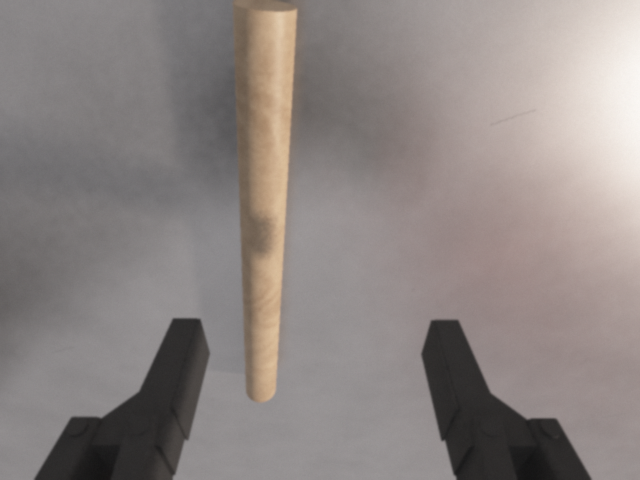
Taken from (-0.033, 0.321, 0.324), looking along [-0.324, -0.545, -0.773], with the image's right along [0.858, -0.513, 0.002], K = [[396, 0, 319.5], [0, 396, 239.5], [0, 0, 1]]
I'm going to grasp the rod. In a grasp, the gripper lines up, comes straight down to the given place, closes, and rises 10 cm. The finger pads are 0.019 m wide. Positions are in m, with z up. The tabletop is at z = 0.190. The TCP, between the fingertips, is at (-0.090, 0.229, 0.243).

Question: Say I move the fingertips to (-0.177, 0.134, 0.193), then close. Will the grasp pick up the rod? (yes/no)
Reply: no
